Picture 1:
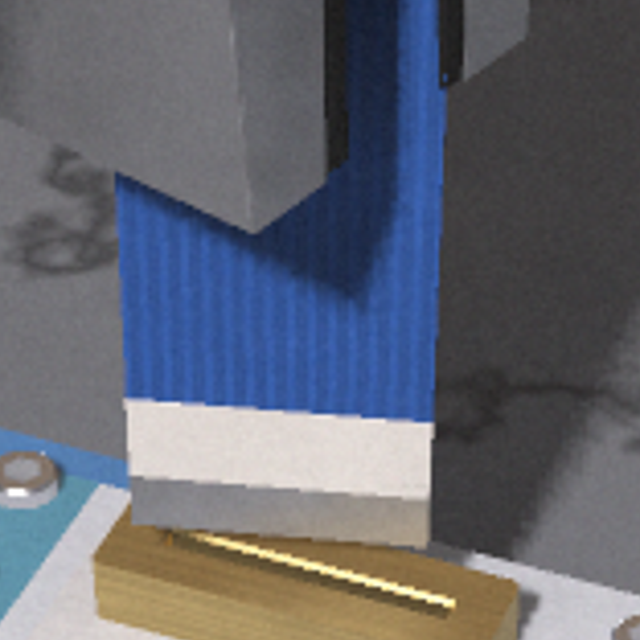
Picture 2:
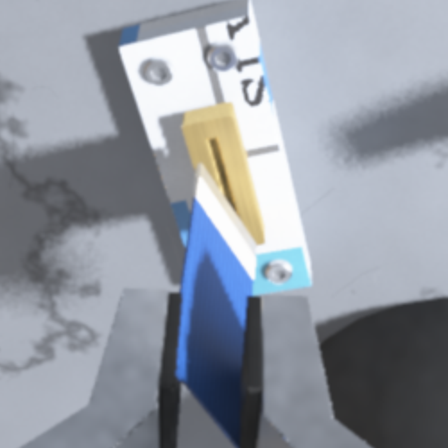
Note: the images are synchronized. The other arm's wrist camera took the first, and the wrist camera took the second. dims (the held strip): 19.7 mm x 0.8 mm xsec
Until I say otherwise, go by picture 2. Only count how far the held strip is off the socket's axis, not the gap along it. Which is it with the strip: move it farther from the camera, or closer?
Move it closer to the camera, 1.7 mm.

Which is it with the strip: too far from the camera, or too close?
Too far from the camera, 1.7 mm.

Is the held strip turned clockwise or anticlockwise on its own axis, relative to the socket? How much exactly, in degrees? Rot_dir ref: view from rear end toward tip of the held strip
16° anticlockwise

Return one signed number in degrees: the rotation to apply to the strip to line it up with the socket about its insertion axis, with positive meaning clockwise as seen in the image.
16

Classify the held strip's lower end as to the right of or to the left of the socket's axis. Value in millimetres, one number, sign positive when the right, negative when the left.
0.4

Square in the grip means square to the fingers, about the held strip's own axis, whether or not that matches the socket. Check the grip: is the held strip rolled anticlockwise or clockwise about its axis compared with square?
Anticlockwise

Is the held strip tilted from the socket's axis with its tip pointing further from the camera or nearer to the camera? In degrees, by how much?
1° nearer

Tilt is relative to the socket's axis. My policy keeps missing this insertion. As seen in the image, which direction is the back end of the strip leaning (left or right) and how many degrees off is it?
Left, 2 degrees
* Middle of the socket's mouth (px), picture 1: x=305, y=571
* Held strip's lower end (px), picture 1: x=280, y=532
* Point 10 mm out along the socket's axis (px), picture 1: x=303, y=454
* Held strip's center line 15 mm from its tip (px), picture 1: x=279, y=343
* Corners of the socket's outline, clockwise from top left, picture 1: x=171, y=528, x=450, y=602, x=443, y=615, x=163, y=540
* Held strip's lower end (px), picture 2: x=227, y=205
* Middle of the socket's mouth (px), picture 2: x=225, y=188
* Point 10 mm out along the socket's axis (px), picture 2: x=224, y=221
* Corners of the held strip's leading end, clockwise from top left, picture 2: x=197, y=164, x=201, y=162, x=256, y=244, x=251, y=245
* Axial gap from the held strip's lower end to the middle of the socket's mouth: 2.9 mm
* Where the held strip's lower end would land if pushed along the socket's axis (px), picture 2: x=227, y=196
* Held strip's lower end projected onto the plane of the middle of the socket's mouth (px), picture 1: x=281, y=564
